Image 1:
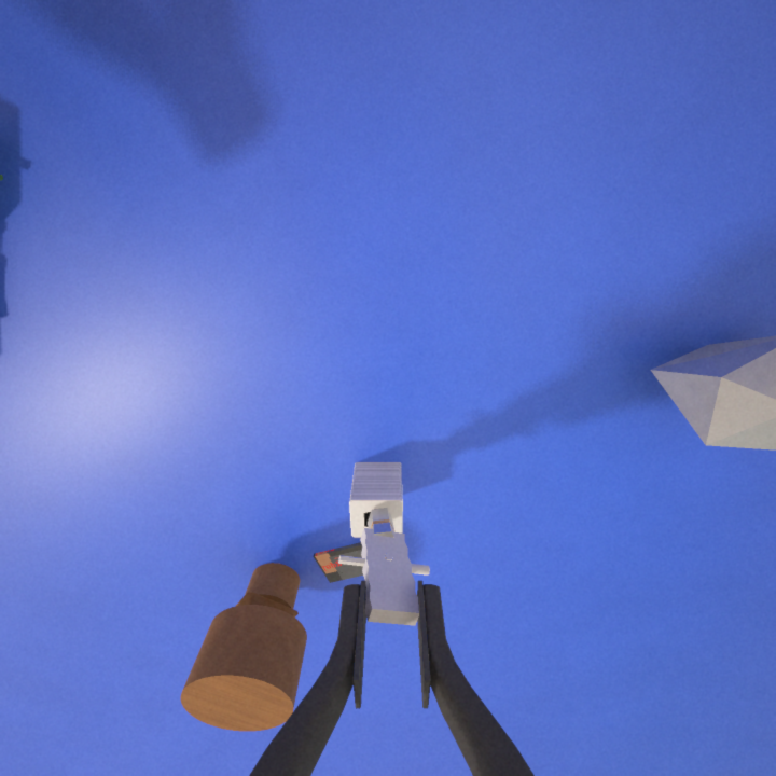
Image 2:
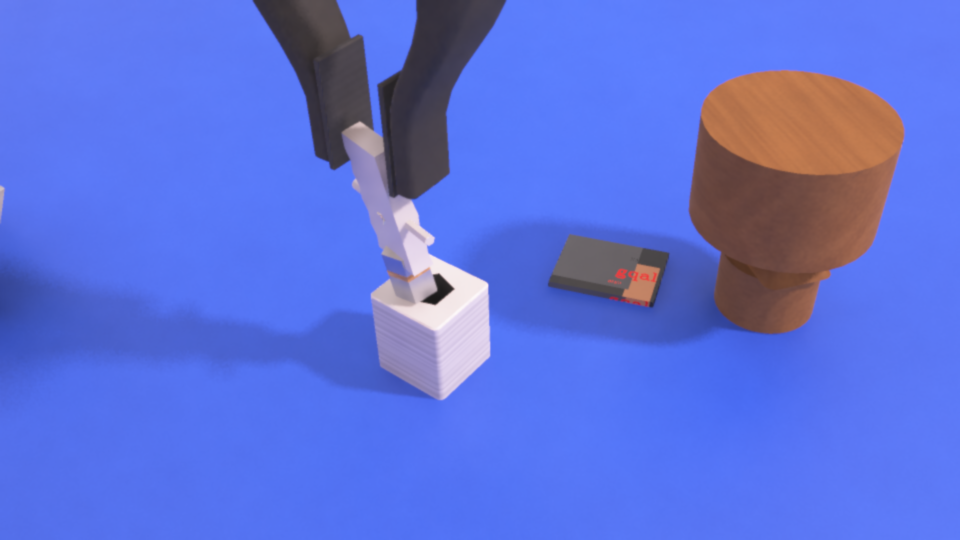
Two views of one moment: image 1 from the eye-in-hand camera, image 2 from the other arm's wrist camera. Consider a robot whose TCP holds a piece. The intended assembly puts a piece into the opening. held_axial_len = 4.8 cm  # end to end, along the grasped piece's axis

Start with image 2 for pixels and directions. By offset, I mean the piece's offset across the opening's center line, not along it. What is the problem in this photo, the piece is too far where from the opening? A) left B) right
A
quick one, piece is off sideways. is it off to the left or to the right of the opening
to the left
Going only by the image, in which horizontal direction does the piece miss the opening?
Leftward
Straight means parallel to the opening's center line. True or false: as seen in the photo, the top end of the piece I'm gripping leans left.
True
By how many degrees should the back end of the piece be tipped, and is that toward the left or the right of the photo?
10°, toward the right.
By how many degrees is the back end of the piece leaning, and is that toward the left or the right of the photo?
10°, toward the left.
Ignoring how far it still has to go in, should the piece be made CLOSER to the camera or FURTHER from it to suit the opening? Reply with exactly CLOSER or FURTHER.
FURTHER
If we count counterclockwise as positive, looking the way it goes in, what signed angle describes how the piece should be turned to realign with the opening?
16°
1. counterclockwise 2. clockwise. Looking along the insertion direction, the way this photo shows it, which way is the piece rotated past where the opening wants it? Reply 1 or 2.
2
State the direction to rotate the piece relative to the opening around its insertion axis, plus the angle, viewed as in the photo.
counterclockwise, 16°
